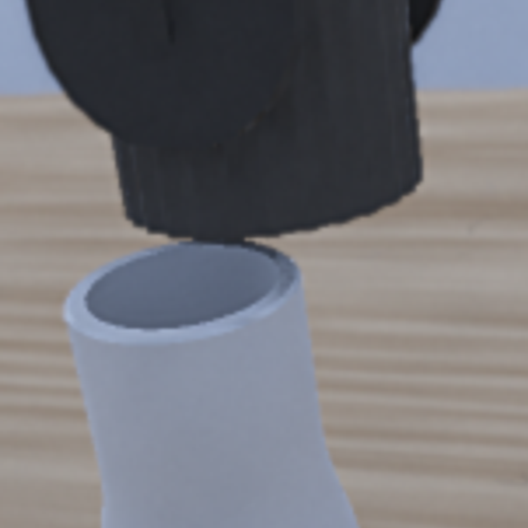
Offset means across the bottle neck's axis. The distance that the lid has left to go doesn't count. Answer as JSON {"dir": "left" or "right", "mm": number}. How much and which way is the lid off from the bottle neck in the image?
{"dir": "right", "mm": 9.2}
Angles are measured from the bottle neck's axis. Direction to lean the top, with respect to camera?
Toward the camera.
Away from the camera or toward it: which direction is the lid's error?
Away from the camera.
